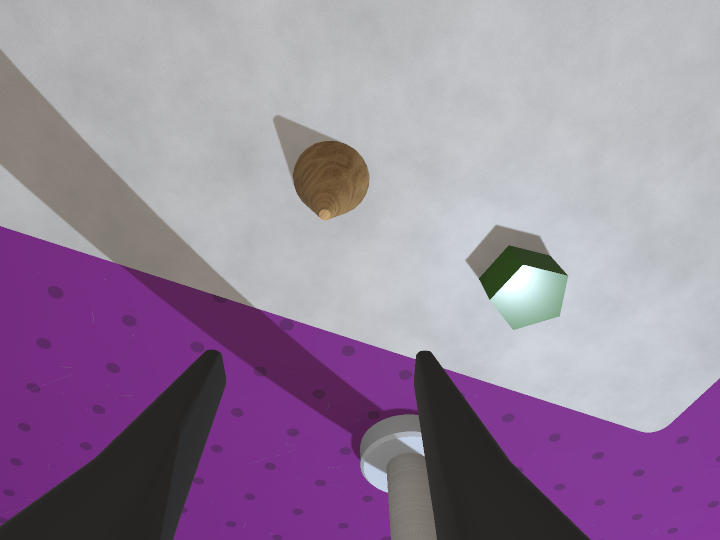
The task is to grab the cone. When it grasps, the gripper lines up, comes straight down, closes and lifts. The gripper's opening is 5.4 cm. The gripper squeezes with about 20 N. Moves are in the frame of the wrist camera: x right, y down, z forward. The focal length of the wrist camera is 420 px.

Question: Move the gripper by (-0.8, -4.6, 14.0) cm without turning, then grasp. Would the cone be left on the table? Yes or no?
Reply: Yes
